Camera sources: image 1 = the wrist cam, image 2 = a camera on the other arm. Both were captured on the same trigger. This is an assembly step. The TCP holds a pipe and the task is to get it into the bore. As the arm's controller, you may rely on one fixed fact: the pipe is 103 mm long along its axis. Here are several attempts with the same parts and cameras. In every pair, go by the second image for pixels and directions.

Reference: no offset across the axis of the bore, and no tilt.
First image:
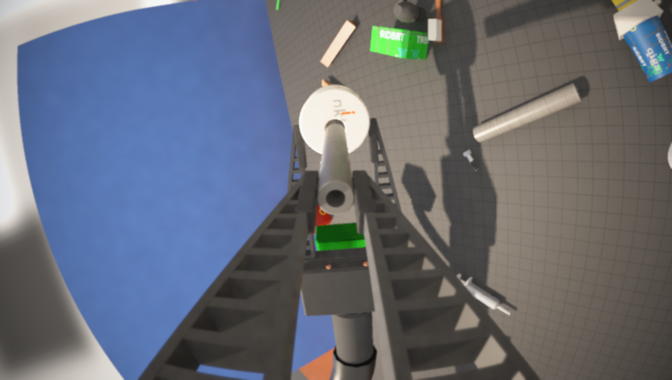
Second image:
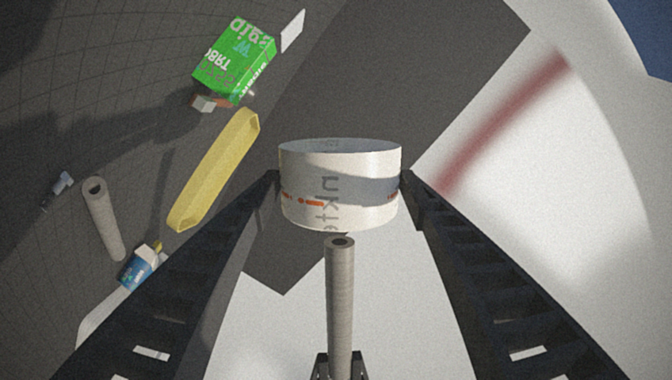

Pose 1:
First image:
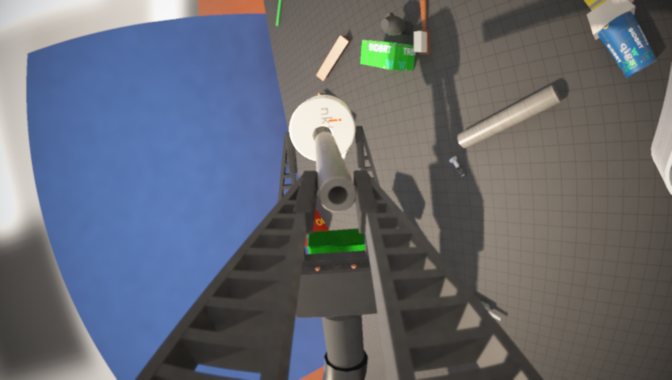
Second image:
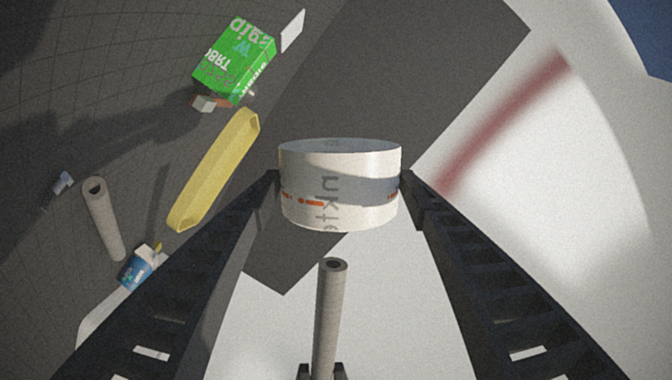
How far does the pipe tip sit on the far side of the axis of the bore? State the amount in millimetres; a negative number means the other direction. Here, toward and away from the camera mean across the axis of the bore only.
1
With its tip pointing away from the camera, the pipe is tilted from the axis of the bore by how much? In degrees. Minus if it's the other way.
0
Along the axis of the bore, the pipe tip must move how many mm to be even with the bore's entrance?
28 mm
